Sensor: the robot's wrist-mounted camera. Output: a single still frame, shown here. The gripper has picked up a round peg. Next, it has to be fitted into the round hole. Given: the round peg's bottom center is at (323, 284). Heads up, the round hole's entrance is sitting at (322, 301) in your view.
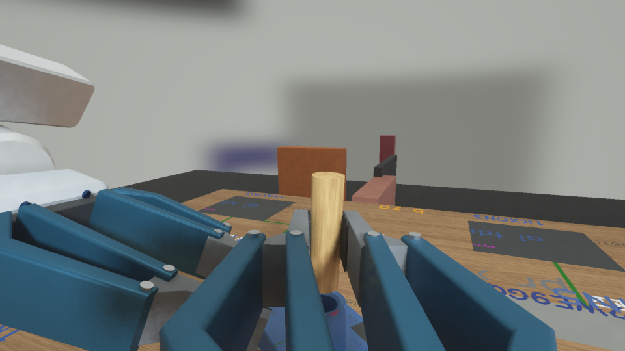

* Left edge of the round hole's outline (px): (306, 301)
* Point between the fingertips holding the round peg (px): (324, 232)
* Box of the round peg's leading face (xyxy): [308, 276, 338, 293]
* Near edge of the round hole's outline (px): (322, 310)
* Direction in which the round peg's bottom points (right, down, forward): [-0.03, 0.97, 0.24]
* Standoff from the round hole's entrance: 10.7 mm
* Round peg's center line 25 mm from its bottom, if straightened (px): (322, 240)
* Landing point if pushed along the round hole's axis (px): (323, 302)
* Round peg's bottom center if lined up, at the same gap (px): (321, 283)
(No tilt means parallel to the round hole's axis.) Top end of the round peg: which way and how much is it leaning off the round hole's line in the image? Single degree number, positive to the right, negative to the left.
3°
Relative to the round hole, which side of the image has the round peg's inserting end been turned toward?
Left
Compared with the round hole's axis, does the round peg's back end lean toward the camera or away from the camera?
Toward
